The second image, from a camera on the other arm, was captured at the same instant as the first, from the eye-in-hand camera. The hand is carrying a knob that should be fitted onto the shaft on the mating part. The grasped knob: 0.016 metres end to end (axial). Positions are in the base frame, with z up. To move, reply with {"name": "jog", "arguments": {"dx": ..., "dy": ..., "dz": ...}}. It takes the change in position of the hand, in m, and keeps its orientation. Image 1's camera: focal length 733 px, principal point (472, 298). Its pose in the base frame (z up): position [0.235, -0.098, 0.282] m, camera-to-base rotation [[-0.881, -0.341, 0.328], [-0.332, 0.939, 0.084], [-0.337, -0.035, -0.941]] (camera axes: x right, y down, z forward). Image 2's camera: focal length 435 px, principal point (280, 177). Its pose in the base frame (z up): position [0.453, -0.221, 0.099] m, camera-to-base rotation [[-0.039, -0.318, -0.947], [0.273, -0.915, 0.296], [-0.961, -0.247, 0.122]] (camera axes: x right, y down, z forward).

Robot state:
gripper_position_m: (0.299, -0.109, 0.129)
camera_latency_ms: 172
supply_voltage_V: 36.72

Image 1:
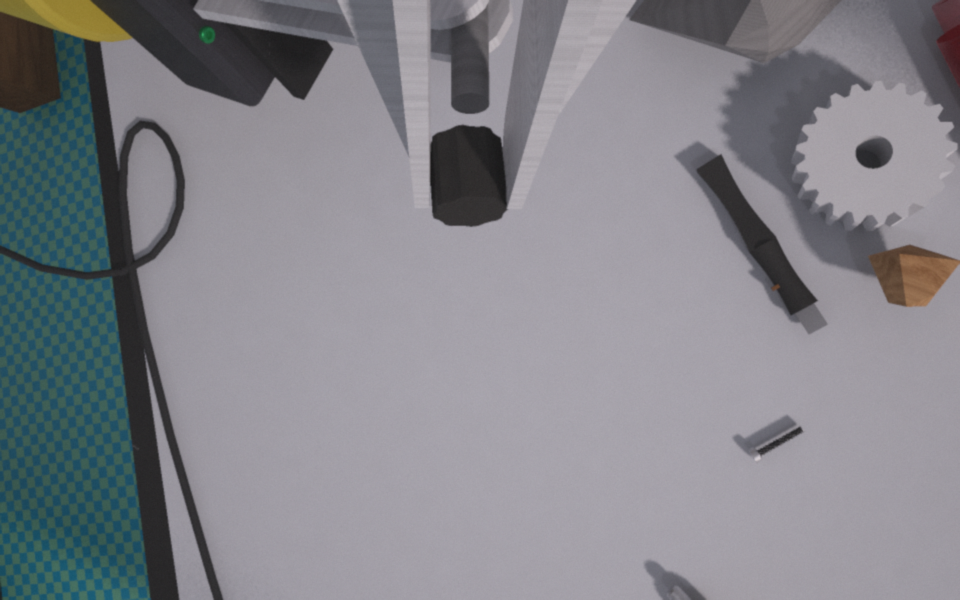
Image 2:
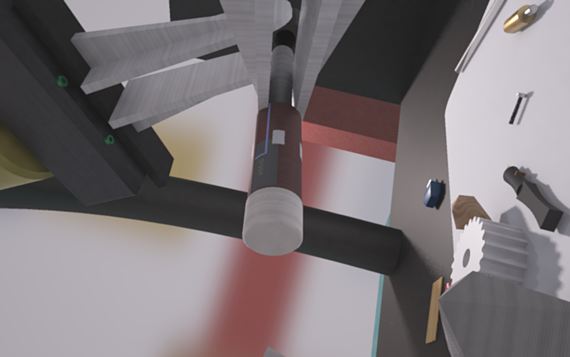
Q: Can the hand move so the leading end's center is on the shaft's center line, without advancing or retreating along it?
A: {"name": "jog", "arguments": {"dx": -0.001, "dy": -0.001, "dz": 0.001}}
